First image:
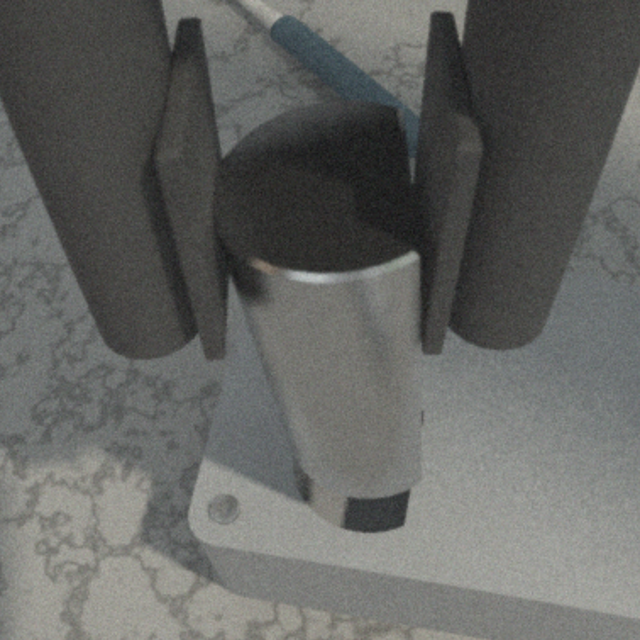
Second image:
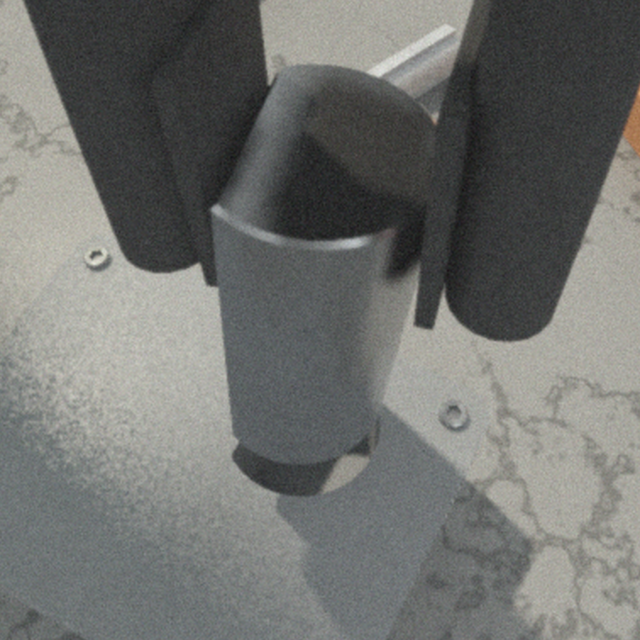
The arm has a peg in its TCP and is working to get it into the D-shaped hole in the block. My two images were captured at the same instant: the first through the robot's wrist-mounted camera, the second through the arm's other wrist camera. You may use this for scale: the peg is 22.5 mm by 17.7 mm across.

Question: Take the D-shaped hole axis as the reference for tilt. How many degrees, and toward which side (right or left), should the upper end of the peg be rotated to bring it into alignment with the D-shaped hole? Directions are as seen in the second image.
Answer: 3° to the left

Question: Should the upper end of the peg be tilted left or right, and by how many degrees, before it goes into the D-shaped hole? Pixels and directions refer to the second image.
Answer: Left, 3 degrees

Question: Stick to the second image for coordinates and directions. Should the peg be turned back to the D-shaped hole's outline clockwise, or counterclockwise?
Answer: clockwise

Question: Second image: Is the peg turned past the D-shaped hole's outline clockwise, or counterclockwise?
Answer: counterclockwise
